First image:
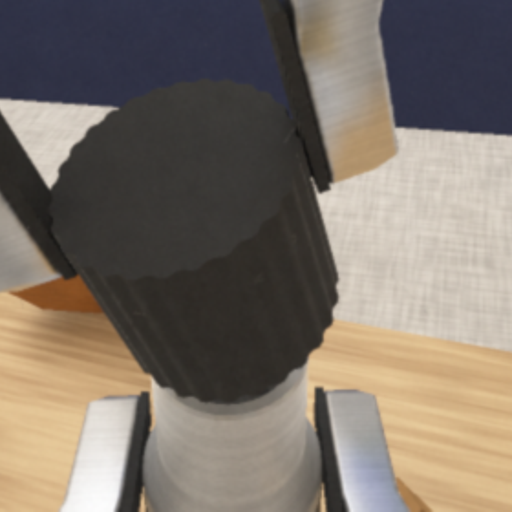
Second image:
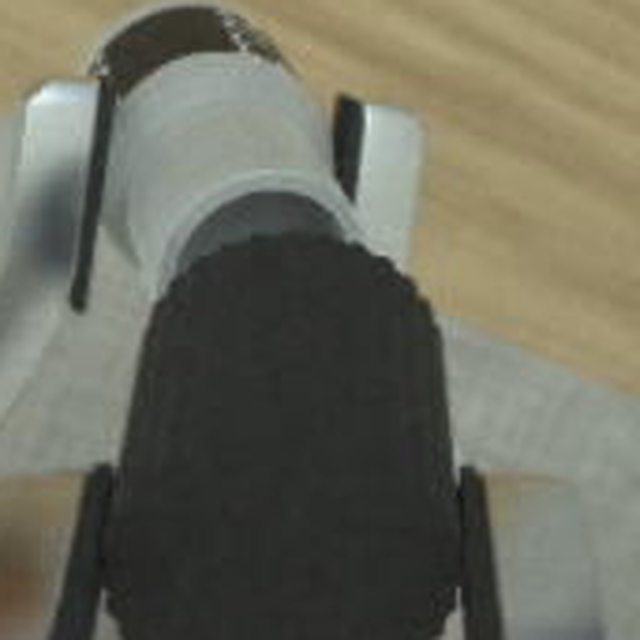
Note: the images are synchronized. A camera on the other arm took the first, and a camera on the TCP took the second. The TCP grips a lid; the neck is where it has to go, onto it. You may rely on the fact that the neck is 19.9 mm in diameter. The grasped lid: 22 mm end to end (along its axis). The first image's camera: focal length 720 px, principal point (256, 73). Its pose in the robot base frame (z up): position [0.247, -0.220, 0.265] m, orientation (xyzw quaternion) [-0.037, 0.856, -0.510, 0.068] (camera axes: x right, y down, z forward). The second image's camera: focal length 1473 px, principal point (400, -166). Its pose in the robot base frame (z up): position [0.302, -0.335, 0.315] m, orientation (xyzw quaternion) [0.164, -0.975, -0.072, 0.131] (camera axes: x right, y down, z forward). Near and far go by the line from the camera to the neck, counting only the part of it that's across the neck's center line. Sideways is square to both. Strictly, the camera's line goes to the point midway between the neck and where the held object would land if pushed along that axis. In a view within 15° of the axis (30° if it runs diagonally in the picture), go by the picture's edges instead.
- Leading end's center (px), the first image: (231, 294)
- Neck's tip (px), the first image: (229, 348)
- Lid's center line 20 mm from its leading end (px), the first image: (179, 180)
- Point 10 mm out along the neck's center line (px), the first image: (227, 287)
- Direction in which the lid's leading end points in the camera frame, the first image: [0.23, 0.75, 0.62]
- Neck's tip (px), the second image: (263, 275)
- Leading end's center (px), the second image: (293, 359)
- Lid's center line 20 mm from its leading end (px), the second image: (283, 552)
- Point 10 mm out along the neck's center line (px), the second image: (289, 331)
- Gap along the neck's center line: 10.9 mm
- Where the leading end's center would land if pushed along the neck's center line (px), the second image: (264, 296)
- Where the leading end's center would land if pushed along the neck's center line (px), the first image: (232, 360)

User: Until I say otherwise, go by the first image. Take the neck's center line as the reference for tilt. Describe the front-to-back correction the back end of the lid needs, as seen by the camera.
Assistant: Leaning away from the camera

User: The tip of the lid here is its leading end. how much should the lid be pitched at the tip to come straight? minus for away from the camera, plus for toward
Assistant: +12°

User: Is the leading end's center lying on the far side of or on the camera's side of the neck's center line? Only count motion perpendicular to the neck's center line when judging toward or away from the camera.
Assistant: Camera's side

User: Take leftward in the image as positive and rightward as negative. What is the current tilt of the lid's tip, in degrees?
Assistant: -14°

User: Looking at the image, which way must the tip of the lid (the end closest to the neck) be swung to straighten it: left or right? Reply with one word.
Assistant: left
